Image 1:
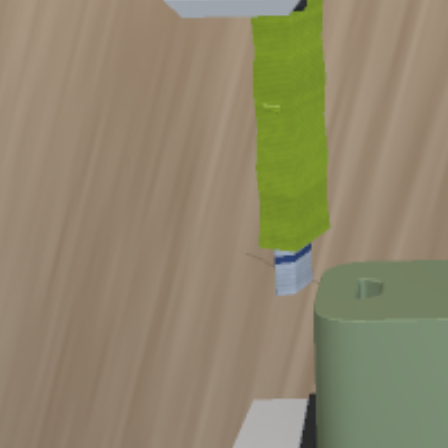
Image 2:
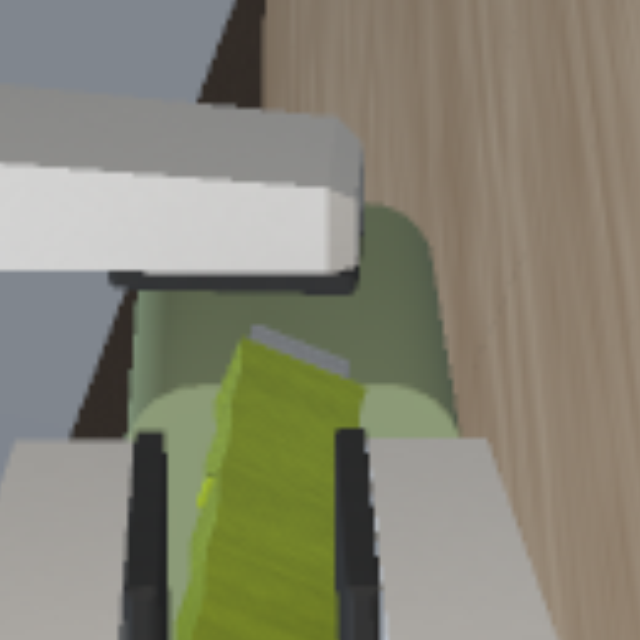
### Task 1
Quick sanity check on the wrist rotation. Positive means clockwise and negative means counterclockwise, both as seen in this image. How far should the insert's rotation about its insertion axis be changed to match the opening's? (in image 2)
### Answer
-22.1°
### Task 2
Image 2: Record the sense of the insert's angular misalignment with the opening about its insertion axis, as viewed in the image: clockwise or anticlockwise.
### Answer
clockwise
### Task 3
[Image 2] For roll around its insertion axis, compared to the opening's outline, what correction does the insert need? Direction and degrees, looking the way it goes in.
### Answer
Counterclockwise 22.1°
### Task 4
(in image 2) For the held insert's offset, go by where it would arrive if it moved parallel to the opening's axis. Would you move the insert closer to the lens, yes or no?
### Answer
No
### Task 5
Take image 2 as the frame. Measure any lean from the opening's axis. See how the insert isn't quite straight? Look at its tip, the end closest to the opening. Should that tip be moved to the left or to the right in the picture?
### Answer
Left
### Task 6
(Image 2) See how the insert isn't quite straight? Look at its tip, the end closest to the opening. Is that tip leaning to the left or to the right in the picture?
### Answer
Right
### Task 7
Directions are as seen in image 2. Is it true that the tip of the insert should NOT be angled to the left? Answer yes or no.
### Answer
no
